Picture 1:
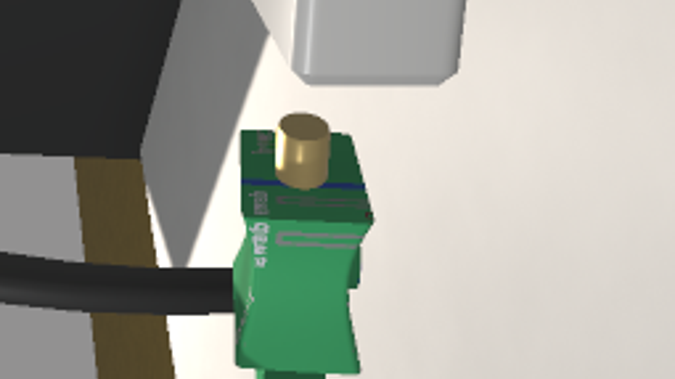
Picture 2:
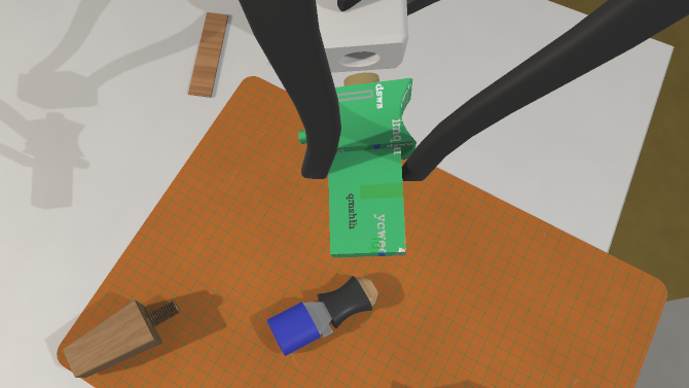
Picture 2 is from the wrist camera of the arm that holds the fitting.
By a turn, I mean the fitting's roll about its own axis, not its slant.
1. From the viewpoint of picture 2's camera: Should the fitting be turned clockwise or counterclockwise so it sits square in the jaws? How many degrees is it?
16 degrees clockwise
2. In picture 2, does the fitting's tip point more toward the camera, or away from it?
Away
